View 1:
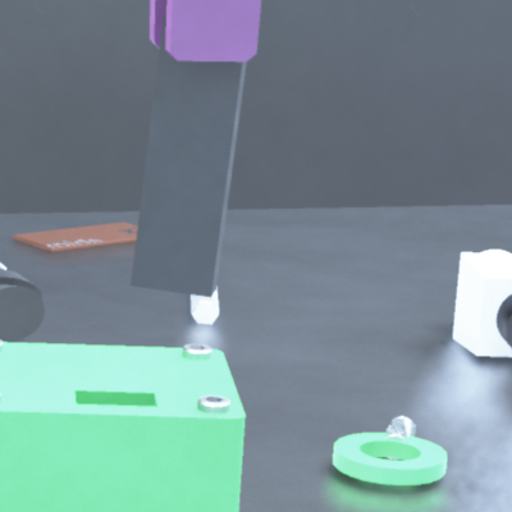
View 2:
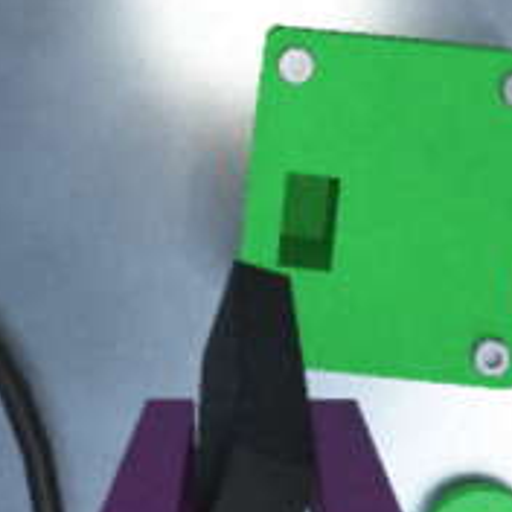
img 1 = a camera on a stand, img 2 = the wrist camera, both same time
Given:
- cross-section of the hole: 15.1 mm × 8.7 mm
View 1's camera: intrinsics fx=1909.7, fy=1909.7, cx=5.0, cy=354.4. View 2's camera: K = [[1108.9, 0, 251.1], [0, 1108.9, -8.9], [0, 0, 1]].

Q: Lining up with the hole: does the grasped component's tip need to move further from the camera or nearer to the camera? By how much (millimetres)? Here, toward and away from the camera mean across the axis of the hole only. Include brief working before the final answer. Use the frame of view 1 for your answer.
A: View 1: leading end at (173, 287), hole at (115, 398)
View 2: leading end at (246, 316), hole at (308, 221)
Let g be the gap along the axis, d the offset away from view 1's camera, and s the offset to the right in view 1
s ≈ 9.5 mm
In view 1 it looks 20.4 mm out along the axis: 0.96 g + 0.29 d = 20.4
In view 2 it looks -10.9 mm across the axis (right is positive): 0.93 d - 0.36 s = -10.9
Solving: g = 23.7 mm, d = -8.0 mm
Final answer: 8.0 mm further
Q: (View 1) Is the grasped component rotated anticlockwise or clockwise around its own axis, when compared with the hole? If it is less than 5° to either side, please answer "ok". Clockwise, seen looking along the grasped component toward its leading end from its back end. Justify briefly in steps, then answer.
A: Across its leading end, its midline runs from (133, 281) to (213, 293)
Matched to the hole, that would run from (133, 283) to (213, 291)
So it's rolled about 12° clockwise
Final answer: clockwise
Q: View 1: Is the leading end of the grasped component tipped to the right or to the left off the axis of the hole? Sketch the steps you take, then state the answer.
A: Leading end at (173, 287)
30 mm back along its center line: (195, 121)
If it were straight, that would be at (183, 121)
The difference has a component of 12.0 px to the right
At about 5.72 px/mm, that's 12.0 / 5.72 = 2.1 mm
Its back end leans asin(2.1 / 30) = 4° that way, so its leading end points to the left
Final answer: left
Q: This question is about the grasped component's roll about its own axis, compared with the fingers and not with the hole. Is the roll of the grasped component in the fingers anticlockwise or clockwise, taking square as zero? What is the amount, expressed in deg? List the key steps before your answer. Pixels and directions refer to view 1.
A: Across its leading end, its midline runs from (133, 281) to (213, 293)
Square in the fingers, that would run from (134, 284) to (213, 290)
So it's rolled about 18° clockwise
Final answer: 18° clockwise
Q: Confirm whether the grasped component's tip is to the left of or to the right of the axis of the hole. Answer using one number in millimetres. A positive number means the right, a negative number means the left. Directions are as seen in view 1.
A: 9.5
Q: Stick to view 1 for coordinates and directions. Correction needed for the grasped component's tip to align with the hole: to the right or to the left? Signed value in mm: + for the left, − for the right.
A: 9.5
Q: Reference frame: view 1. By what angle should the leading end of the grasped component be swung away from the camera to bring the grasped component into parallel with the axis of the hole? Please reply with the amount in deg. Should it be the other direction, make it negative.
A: 2
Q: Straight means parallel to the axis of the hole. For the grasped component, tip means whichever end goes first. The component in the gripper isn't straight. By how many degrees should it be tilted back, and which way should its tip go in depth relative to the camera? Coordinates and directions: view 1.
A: 2°, tip away from the camera
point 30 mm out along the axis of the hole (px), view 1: (123, 241)
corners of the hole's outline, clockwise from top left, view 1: (74, 390), (154, 392), (157, 406), (76, 404)
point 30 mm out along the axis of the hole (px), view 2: (318, 270)
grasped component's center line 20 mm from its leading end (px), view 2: (248, 378)
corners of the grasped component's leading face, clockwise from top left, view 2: (234, 258), (290, 276), (257, 373), (201, 356)
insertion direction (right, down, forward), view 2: [0.01, 0.00, 1.00]
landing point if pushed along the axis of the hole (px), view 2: (248, 271)
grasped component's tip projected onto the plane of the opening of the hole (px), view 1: (166, 414)
